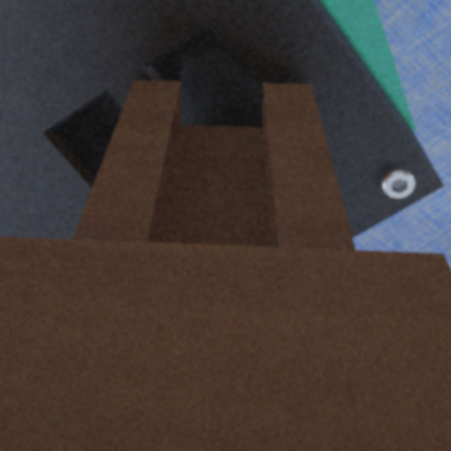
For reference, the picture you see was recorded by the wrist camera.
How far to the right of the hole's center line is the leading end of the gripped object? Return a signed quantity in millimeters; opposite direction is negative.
5.4

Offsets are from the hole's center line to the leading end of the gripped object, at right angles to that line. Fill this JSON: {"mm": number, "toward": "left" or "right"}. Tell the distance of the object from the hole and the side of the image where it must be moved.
{"mm": 5.4, "toward": "left"}

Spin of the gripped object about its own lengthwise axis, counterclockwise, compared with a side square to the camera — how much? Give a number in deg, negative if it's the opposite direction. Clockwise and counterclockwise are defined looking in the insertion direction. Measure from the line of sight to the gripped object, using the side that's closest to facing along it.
2

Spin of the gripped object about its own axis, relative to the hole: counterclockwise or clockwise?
clockwise

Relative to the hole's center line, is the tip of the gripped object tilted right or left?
right

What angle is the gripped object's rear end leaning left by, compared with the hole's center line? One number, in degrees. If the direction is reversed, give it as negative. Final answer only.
3

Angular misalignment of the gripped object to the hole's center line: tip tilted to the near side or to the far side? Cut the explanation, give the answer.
far side

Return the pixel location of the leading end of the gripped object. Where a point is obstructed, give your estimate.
(221,160)

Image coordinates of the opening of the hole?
(186,154)

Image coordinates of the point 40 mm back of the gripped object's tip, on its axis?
(210,383)

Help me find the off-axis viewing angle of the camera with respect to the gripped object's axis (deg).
30 degrees

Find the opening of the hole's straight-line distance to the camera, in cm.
10.6 cm

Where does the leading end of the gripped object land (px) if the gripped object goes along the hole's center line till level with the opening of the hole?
(221,154)

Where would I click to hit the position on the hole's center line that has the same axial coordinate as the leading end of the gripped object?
(186,160)
